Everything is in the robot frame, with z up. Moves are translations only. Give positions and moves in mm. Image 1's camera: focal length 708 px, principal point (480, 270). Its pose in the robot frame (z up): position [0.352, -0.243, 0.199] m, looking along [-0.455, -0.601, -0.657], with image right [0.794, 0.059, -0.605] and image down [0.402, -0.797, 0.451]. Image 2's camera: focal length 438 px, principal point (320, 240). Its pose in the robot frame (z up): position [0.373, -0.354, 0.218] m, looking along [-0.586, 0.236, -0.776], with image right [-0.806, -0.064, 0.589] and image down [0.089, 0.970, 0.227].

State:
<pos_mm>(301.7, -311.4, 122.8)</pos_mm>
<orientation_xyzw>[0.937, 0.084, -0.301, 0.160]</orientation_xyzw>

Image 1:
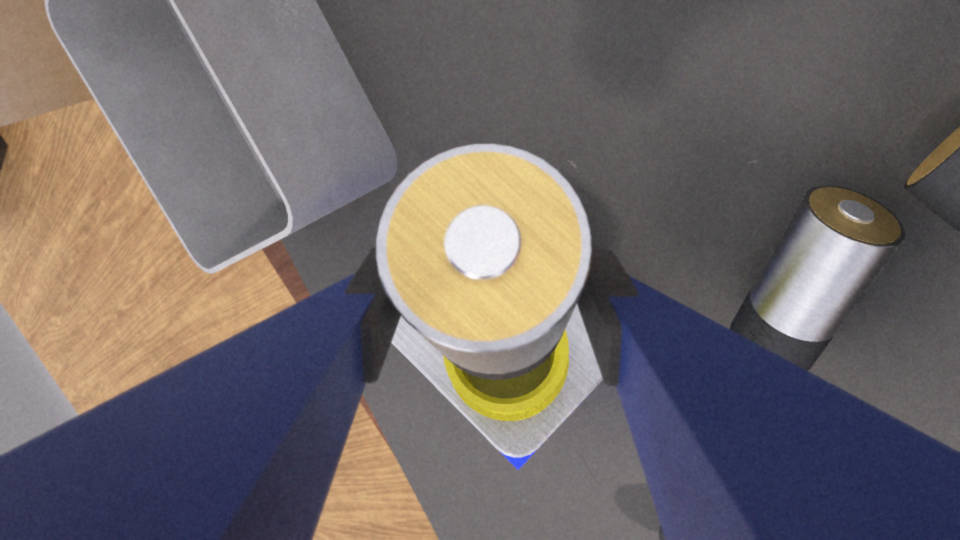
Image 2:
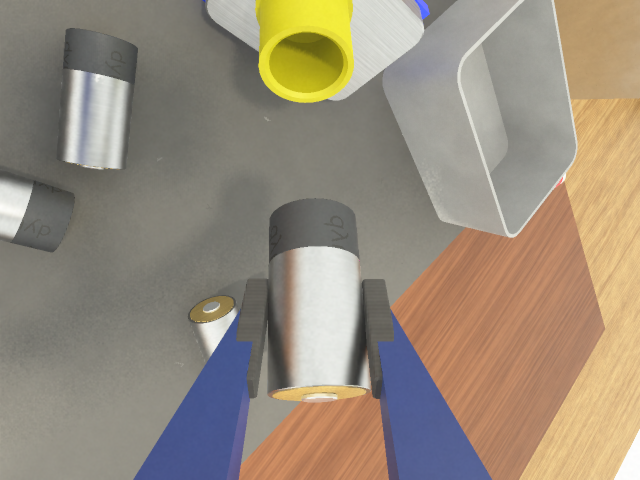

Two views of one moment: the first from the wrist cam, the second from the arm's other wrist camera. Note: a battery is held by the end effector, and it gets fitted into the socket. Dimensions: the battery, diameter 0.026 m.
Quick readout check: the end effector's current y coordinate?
-311.4

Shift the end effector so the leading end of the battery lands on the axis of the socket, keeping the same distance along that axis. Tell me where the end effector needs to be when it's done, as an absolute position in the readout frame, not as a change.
(301.8, -311.5, 122.9)

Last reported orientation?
[0.937, 0.084, -0.301, 0.160]
